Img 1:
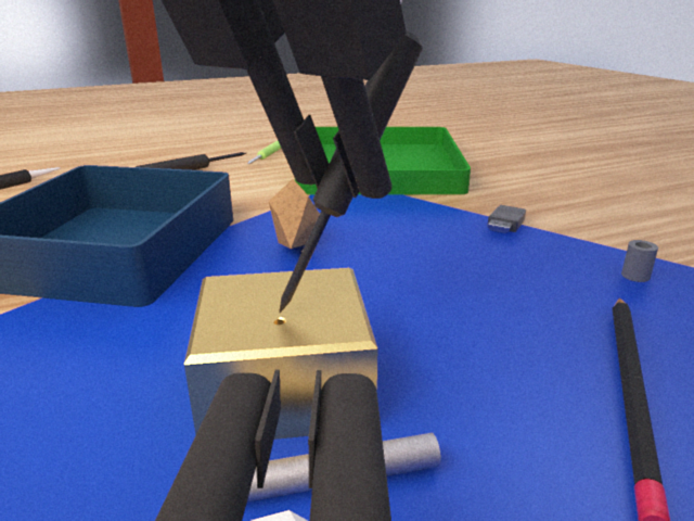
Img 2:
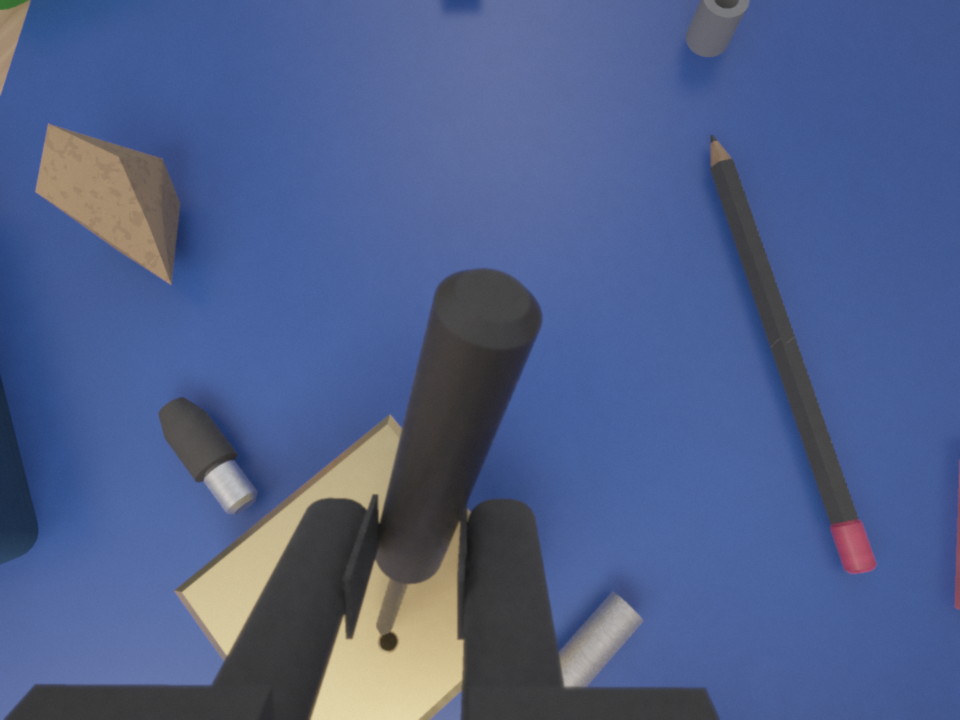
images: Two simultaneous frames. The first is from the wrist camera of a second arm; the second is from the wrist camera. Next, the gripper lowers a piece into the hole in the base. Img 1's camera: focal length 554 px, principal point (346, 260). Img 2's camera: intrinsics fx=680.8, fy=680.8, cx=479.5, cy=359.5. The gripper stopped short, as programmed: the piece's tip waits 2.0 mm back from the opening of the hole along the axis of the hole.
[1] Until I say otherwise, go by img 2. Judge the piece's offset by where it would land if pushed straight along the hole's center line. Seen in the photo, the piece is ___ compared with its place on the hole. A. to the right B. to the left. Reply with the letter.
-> B
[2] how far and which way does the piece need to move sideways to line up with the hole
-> 1.3 mm right
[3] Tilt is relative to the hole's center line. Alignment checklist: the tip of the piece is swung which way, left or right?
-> left
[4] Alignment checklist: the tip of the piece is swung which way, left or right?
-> left
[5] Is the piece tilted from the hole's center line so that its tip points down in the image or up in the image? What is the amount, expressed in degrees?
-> down, 27 degrees
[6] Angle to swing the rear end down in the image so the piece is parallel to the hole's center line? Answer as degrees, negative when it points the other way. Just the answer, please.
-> 27
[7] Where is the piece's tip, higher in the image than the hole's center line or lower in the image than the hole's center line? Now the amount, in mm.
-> higher, 1.9 mm
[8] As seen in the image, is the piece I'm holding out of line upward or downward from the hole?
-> upward
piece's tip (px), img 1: (279, 313)
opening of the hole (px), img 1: (279, 321)
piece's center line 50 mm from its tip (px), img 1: (338, 186)
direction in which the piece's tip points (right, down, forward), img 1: [-0.43, 0.89, 0.14]
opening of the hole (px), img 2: (388, 641)
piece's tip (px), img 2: (381, 634)
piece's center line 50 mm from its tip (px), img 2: (416, 528)
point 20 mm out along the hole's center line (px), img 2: (375, 658)
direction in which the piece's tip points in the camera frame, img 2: [-0.22, 0.65, 0.73]
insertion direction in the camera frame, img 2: [0.00, 0.24, 0.97]
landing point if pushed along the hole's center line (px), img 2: (382, 632)
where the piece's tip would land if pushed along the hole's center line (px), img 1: (279, 317)
